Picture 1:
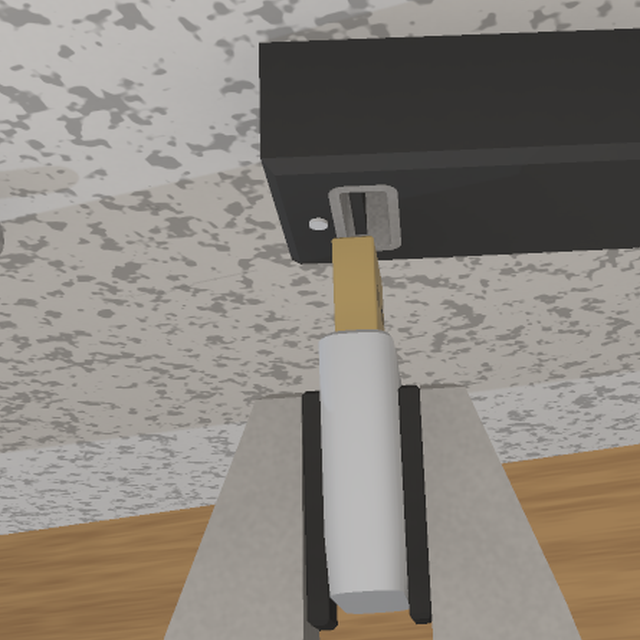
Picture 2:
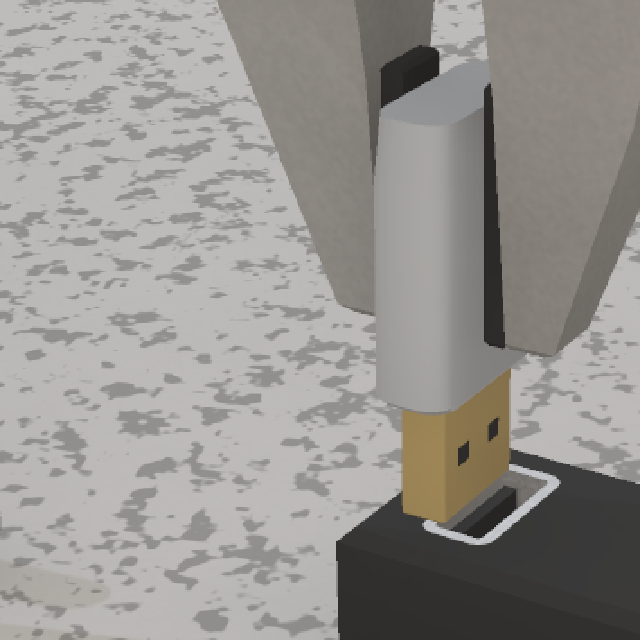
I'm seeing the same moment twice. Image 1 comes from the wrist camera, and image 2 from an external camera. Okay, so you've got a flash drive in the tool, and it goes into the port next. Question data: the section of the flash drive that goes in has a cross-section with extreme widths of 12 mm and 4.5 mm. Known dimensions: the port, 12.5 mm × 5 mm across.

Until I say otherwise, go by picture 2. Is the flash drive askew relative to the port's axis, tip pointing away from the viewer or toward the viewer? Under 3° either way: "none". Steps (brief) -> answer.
If it were straight, the flash drive would be seen about 61° from end-on
It's seen about 61° from end-on
Its back end leans 61 - 61 = 0°
Answer: none

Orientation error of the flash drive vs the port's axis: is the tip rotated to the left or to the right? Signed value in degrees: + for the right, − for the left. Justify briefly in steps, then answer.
Tip at (456, 491)
30 mm back along its center line: (457, 186)
If it were straight, that would be at (454, 187)
The difference has a component of 2.6 px to the right
At about 11.58 px/mm, that's 2.6 / 11.58 = 0.2 mm
Its back end leans asin(0.2 / 30) = 0° that way
Answer: 0

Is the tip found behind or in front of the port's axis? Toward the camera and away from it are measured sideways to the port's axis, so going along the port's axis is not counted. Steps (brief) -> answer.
Picture 2: tip at (456, 491), port at (492, 503)
Picture 1: tip at (358, 260), port at (366, 220)
Let g be the gap along the axis, d the offset away from picture 2's camera, and s the offset to the right in picture 2
s ≈ -3.3 mm
In picture 2 it looks 1.1 mm out along the axis: 0.87 g + 0.49 d = 1.1
In picture 1 it looks 4.5 mm out along the axis: 0.88 g - 0.39 d - 0.27 s = 4.5
Solving: g = 2.9 mm, d = -2.8 mm
Answer: in front
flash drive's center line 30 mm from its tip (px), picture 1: (369, 520)
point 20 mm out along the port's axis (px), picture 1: (374, 392)
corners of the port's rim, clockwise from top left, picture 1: (338, 192), (386, 190), (391, 245), (348, 247)
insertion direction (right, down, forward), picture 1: [-0.07, -0.96, 0.27]
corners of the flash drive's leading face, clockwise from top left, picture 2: (400, 513), (468, 458), (510, 470), (444, 525)
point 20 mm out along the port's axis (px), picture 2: (492, 307)
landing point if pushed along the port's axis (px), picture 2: (456, 518)
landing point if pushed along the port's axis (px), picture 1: (357, 238)

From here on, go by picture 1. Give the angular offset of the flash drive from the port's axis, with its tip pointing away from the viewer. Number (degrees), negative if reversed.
1

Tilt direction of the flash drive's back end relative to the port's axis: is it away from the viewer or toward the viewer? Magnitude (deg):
toward, 1°
